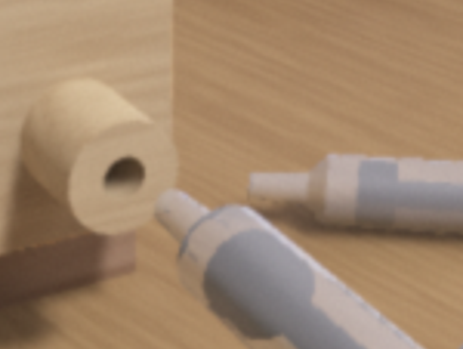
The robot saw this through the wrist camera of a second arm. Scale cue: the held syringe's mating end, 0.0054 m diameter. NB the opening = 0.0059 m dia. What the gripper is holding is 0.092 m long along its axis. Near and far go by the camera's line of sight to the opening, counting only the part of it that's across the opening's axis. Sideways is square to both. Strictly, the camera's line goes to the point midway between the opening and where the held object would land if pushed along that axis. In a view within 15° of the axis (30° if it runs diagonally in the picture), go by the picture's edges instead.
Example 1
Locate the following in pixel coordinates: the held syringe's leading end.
x=170, y=206

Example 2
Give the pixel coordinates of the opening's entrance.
x=124, y=178

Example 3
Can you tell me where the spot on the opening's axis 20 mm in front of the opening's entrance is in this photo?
x=204, y=248

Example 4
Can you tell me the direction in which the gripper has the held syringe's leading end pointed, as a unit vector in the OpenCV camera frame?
[-0.41, -0.47, 0.78]

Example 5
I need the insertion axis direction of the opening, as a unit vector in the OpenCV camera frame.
[-0.42, -0.47, 0.78]

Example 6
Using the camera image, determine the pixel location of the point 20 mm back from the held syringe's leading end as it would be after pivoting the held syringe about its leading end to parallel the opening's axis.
x=260, y=283

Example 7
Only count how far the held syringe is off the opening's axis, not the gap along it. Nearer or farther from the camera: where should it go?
farther

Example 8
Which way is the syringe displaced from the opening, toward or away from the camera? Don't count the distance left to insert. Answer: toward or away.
toward
